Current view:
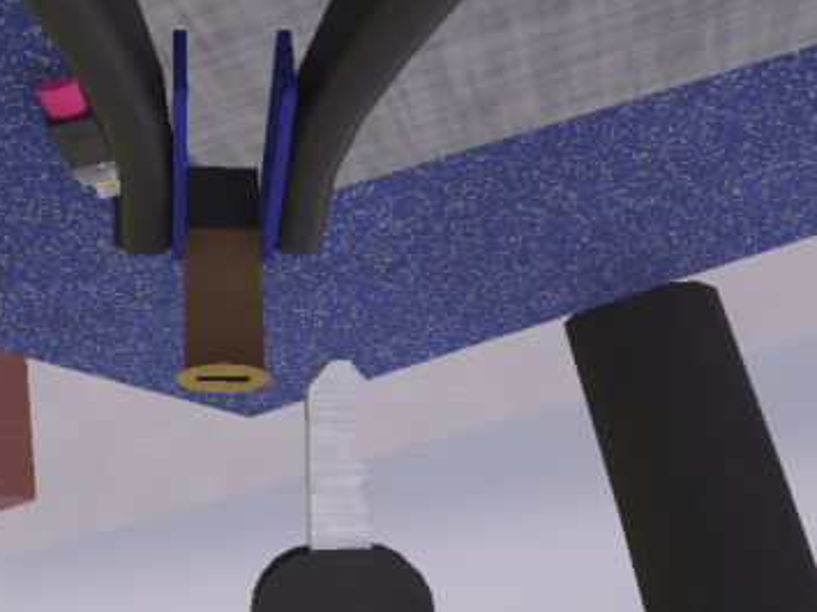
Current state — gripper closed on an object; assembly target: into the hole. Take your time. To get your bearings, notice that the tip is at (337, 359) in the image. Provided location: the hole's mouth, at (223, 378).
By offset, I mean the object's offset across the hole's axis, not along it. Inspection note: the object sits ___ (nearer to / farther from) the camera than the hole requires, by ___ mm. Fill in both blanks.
Nearer to, 28.1 mm
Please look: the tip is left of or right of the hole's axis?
right
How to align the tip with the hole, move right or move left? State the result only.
left
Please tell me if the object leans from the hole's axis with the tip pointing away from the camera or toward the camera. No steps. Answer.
toward
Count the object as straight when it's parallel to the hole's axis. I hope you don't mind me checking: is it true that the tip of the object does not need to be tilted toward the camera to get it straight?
Yes
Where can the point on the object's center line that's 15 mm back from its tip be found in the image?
(340, 492)
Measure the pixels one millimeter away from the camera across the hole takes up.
2.2
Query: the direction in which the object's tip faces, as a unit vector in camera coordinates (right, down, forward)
[-0.02, -1.00, 0.02]
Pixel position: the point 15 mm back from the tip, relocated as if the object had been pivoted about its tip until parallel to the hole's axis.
(346, 492)
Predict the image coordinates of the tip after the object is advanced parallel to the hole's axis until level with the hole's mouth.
(333, 302)
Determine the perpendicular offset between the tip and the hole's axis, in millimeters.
31.7 mm
